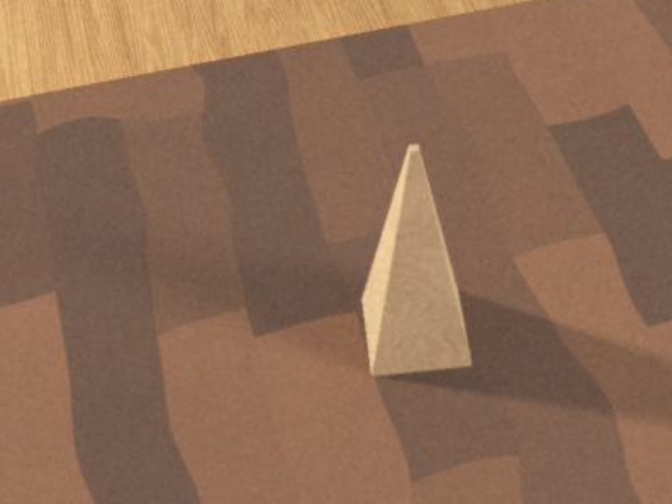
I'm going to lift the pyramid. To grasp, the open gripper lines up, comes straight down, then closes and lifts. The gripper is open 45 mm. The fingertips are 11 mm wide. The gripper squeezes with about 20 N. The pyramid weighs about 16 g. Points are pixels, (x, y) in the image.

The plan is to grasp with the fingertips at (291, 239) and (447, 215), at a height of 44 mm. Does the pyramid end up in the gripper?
Yes.
